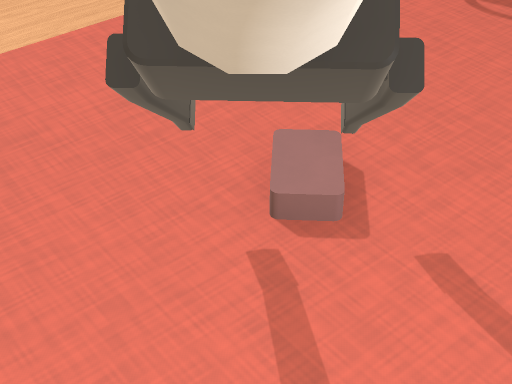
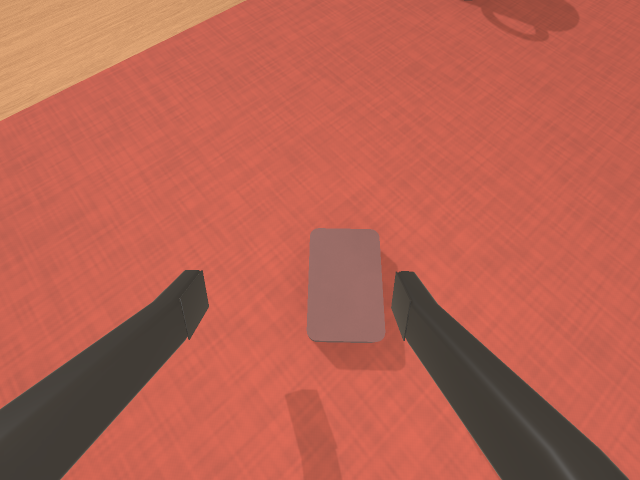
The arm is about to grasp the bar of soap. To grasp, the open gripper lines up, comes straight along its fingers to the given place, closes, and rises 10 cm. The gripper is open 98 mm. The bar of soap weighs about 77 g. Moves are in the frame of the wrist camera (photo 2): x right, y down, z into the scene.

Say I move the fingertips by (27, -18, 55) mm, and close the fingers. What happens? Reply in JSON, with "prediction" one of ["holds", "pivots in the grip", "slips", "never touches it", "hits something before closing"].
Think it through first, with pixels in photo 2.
Open fingertips: (274, 249) and (411, 250)
Their height above the table: 28 mm
Way in: clear.
The fingers overlap it by 5 mm from their tips.
Width at the pads: 51 mm
Once gripped, the pads press on it head-on.
Weight: about 77 g
Center of mass: (343, 284)
The pads can hold that.
Answer: {"prediction": "holds"}
